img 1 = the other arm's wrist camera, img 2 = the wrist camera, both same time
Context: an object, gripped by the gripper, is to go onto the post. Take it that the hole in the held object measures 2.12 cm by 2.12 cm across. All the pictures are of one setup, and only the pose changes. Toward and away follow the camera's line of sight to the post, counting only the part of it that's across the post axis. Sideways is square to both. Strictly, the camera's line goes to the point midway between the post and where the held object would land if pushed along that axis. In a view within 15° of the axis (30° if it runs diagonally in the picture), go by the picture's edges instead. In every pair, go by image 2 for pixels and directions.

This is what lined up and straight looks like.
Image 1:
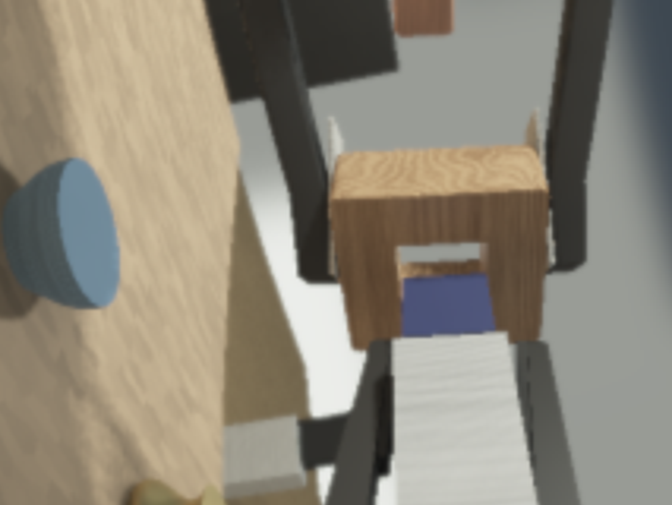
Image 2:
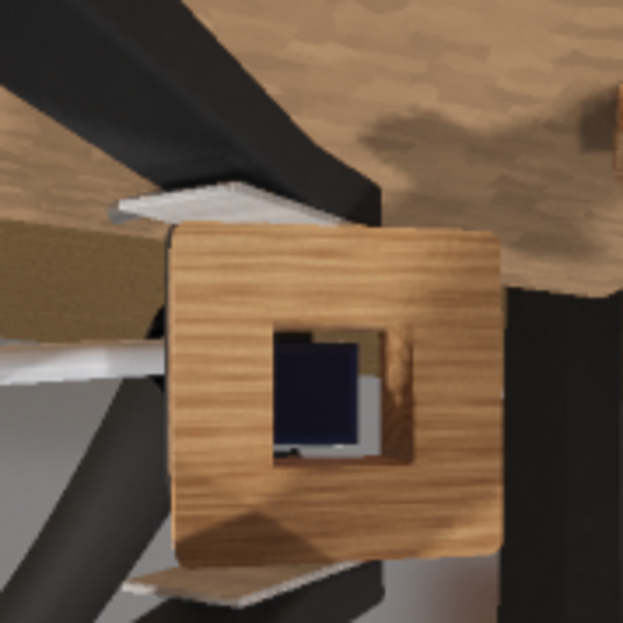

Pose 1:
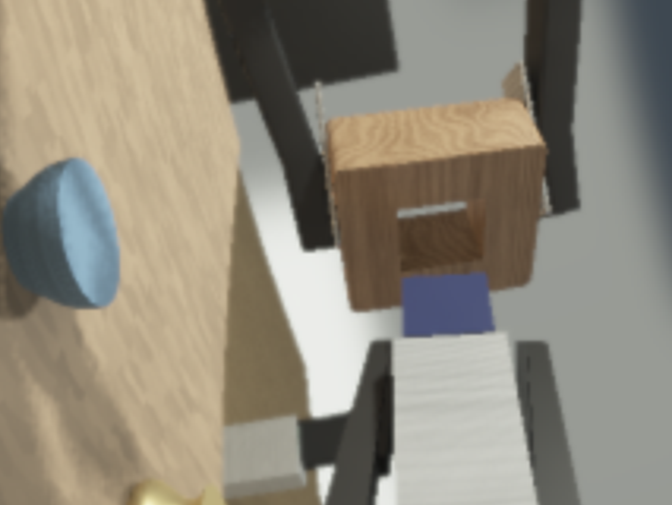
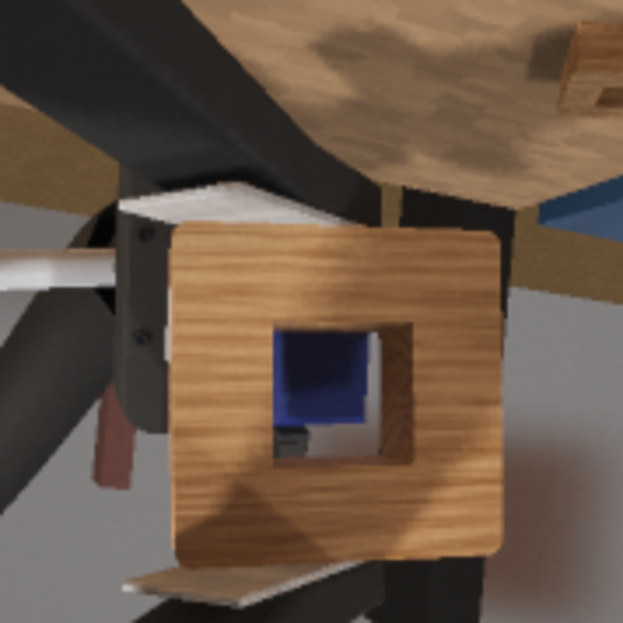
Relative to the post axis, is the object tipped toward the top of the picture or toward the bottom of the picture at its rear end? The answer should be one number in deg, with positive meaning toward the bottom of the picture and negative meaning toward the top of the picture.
-5
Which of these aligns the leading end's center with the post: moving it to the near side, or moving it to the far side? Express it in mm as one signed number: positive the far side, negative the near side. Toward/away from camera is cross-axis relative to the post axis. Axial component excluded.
6
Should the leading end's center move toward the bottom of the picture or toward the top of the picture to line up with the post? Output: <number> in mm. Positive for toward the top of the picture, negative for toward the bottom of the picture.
3
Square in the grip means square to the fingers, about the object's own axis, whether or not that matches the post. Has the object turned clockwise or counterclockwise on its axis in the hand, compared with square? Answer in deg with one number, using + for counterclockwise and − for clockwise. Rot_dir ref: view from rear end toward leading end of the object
0
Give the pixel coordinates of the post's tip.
(325, 378)
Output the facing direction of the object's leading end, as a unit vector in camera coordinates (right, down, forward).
[-0.22, 0.00, 0.98]
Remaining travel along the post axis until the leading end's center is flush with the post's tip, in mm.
15 mm

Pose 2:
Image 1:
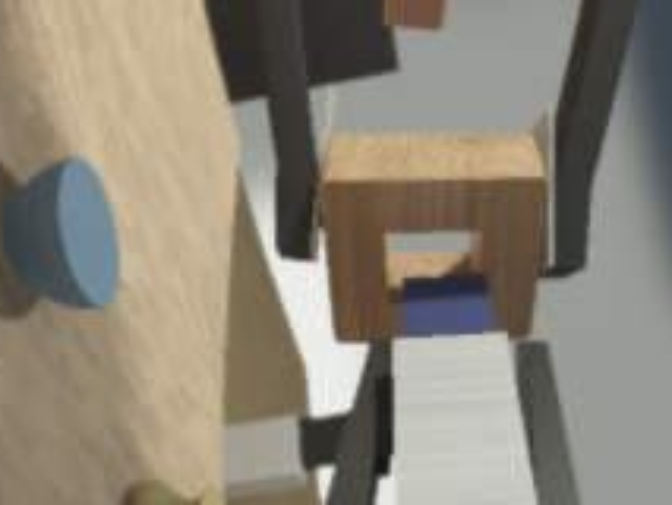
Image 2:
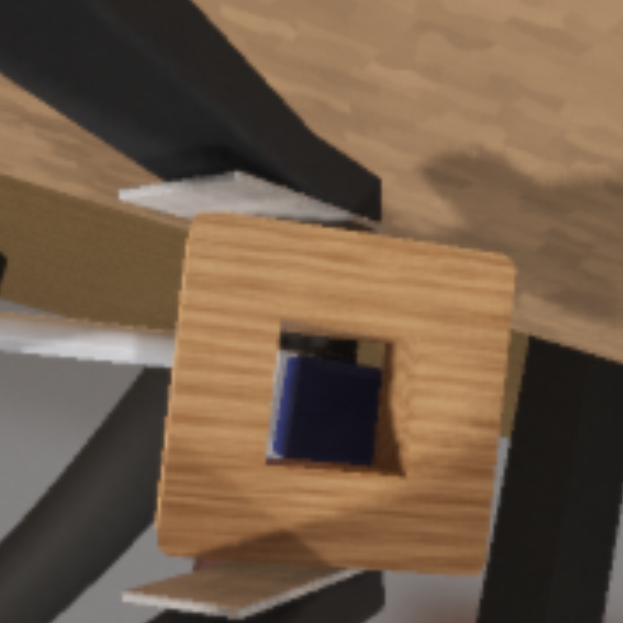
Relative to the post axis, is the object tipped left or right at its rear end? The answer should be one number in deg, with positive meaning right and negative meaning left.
1
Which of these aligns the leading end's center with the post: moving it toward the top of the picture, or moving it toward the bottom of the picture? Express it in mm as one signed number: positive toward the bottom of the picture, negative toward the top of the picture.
3
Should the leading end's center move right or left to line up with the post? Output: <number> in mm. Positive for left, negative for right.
-6
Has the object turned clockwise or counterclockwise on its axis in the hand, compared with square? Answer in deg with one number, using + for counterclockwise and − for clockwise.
-7
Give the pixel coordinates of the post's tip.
(347, 415)
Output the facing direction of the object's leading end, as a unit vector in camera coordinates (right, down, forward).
[-0.22, 0.00, 0.98]
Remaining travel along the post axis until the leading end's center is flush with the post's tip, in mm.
4 mm
